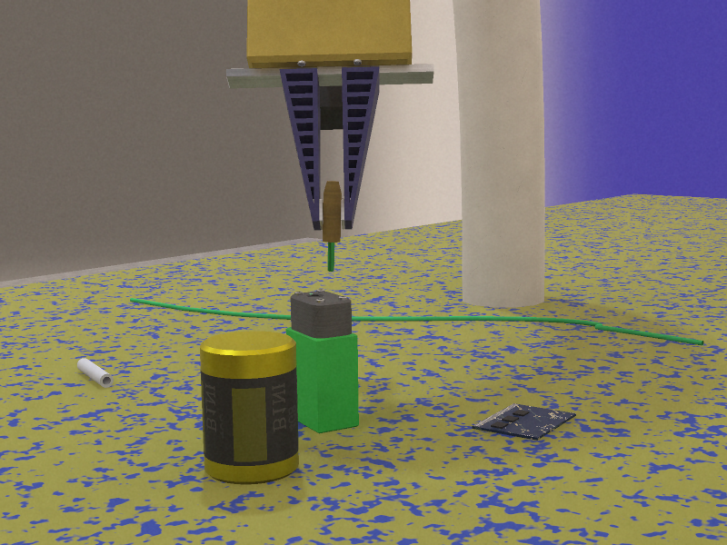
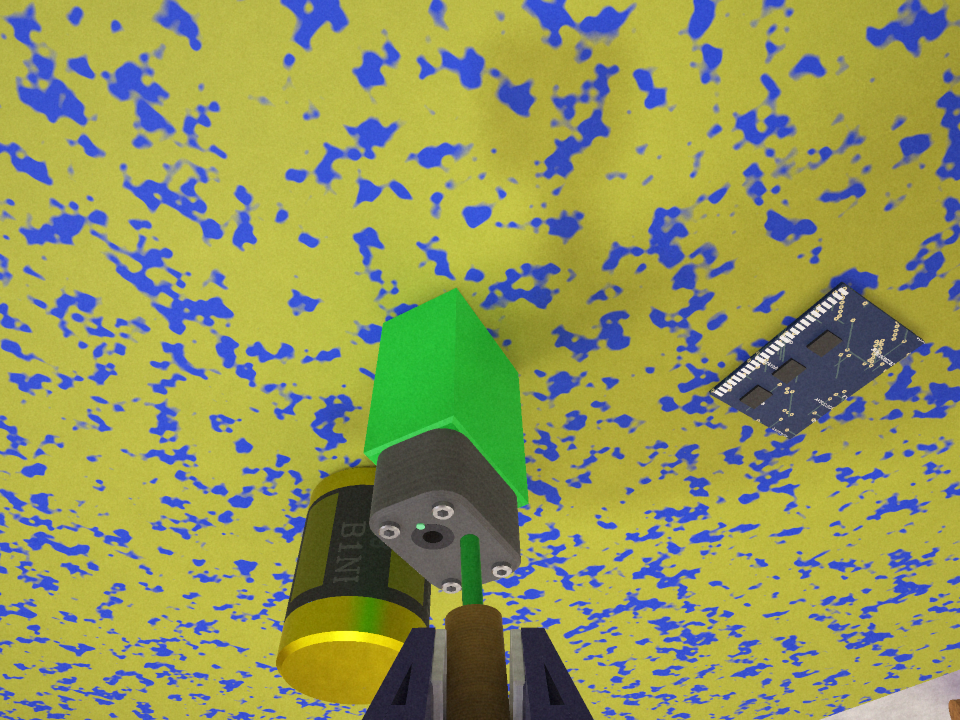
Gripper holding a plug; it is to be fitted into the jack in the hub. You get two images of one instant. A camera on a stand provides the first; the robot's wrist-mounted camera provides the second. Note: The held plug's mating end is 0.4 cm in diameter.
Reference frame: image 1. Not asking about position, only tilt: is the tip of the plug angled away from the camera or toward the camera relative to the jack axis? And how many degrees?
0°
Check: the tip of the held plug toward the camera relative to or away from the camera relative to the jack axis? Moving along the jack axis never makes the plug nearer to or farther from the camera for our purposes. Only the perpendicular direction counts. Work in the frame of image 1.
away
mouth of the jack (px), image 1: x=315, y=295
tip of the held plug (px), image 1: x=330, y=271
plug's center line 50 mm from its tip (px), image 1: x=332, y=187
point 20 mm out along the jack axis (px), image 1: x=314, y=261
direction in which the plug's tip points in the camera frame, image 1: [-0.03, 0.99, 0.16]
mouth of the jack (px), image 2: x=432, y=536
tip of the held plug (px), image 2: x=469, y=537
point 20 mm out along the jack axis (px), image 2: x=429, y=616
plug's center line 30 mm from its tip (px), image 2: x=476, y=683
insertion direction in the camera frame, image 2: [-0.01, -0.65, 0.76]
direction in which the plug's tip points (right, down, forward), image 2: [-0.05, -0.65, 0.75]
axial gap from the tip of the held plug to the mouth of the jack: 11.7 mm
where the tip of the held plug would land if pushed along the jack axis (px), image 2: x=469, y=492
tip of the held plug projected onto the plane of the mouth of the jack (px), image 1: x=331, y=290
